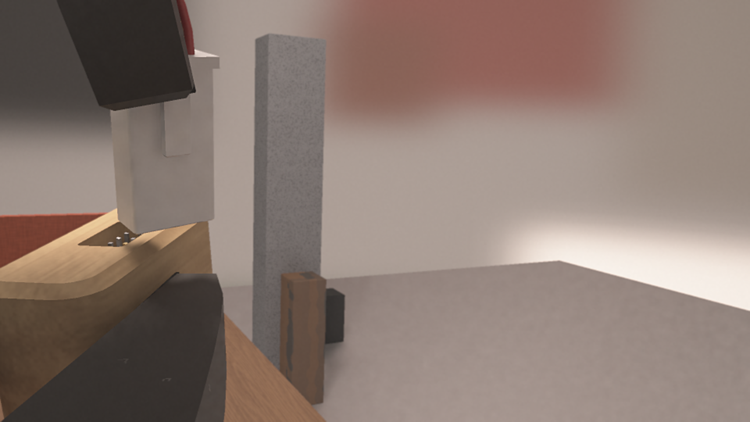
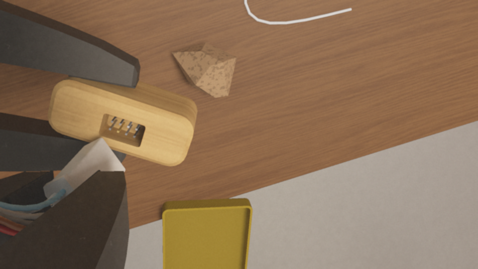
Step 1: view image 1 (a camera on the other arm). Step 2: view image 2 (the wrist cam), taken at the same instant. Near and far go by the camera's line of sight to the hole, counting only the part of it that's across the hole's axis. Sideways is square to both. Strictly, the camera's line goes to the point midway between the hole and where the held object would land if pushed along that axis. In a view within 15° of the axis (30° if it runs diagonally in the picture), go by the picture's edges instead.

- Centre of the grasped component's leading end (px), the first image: (167, 219)
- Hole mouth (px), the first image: (120, 233)
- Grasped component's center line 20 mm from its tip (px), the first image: (162, 110)
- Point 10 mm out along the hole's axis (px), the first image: (114, 181)
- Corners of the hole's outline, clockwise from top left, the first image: (74, 245), (119, 220), (161, 221), (122, 247)
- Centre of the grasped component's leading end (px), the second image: (105, 158)
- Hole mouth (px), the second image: (122, 130)
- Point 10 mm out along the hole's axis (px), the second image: (115, 140)
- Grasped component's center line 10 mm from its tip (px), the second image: (94, 172)
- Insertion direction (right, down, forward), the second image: [-0.04, -0.35, 0.94]
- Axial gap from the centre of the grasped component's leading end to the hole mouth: 3.7 mm
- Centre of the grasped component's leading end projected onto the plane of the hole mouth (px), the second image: (107, 154)
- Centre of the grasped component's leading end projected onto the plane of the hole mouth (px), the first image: (169, 239)
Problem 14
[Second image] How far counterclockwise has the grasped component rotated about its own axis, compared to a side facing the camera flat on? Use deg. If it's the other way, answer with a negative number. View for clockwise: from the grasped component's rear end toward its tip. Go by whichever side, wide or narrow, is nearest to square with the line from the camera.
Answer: -22
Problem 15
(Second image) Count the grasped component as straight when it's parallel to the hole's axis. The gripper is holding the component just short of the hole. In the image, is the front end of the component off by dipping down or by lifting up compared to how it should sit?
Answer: up
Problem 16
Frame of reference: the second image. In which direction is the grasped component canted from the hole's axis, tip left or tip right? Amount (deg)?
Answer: Right, 6 degrees
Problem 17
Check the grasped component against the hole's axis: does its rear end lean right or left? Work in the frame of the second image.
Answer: Left
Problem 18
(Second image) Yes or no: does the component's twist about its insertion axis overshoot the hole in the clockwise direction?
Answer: Yes
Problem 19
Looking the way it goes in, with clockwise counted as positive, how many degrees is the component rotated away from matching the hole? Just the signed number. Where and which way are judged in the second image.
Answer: +42
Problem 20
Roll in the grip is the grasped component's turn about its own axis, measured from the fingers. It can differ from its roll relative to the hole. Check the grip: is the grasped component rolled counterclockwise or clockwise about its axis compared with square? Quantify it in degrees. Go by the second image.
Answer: Counterclockwise, 28 degrees
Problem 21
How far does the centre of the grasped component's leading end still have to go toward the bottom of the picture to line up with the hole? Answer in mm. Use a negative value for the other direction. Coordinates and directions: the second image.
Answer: -9.2
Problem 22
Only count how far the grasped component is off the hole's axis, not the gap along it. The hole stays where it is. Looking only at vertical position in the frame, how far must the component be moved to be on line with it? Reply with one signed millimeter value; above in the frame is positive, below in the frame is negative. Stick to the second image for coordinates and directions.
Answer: +9.2 mm
